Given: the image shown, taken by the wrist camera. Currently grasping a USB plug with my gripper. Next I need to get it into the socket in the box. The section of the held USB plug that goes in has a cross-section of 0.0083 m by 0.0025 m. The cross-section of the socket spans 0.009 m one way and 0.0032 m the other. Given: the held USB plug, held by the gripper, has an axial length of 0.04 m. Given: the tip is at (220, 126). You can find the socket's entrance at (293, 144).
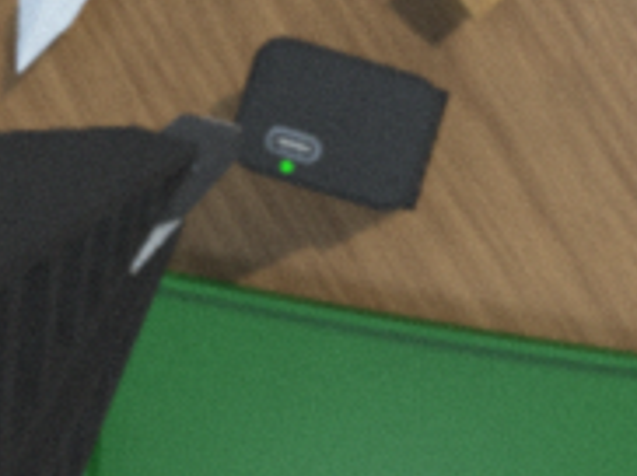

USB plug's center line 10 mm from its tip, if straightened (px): (206, 125)
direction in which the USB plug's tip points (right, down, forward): [0.04, -0.27, 0.96]
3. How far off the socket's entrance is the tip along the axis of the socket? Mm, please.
Can't tell exactly when looking along the axis: probably 12 to 32 mm. A side view would settle it.
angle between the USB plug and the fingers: 0 degrees
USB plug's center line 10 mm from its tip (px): (203, 142)
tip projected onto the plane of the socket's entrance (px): (237, 128)
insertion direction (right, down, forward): [-0.03, 0.02, 1.00]
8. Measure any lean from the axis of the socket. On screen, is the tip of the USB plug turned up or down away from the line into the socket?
up
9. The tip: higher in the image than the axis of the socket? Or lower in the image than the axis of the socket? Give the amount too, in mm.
3 mm higher
